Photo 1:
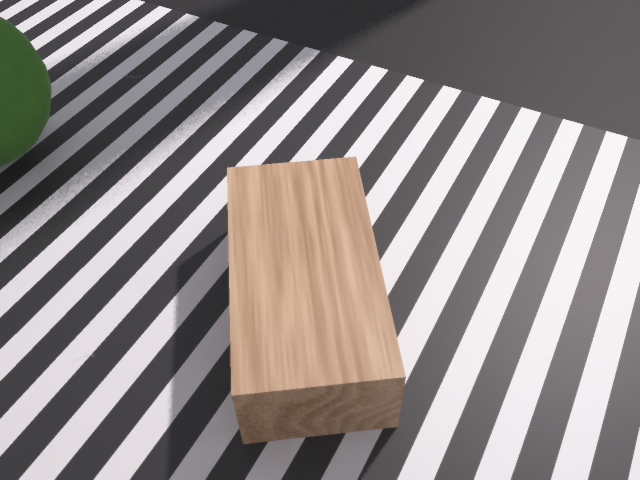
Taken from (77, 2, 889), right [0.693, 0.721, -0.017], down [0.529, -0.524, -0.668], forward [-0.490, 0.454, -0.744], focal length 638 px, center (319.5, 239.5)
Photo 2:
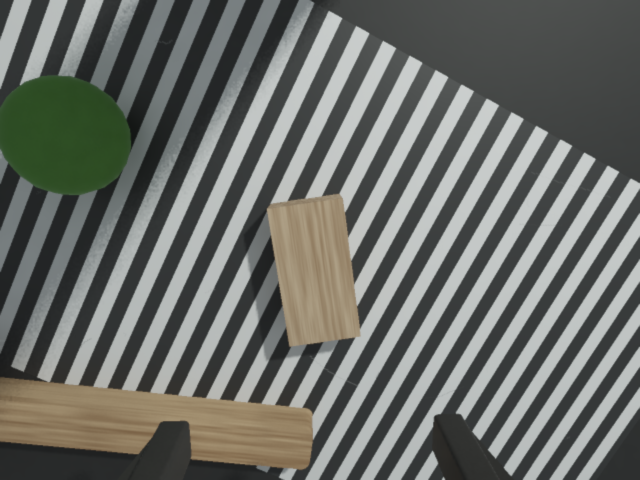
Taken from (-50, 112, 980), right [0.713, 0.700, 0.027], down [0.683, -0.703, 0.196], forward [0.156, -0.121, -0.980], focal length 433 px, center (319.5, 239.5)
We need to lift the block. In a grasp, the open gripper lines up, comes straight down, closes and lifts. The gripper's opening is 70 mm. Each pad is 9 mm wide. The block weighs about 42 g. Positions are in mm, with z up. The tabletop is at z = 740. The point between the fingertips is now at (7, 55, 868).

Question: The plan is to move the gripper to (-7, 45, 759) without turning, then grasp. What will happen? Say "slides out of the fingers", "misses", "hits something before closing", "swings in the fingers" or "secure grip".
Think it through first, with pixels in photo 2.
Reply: Open fingertips: (212, 303) and (344, 300)
Their height above the table: 19 mm
Way in: a finger hits the block at (346, 313).
Answer: hits something before closing

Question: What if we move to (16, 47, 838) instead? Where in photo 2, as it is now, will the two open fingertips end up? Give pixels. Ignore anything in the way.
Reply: (215, 415) and (408, 410)

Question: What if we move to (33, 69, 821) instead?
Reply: (293, 381) and (467, 376)

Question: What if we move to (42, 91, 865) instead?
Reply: (360, 426) and (592, 420)

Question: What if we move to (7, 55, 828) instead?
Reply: (218, 371) and (403, 366)

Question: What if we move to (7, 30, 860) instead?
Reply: (144, 474) and (367, 468)

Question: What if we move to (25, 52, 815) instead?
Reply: (251, 389) and (419, 385)
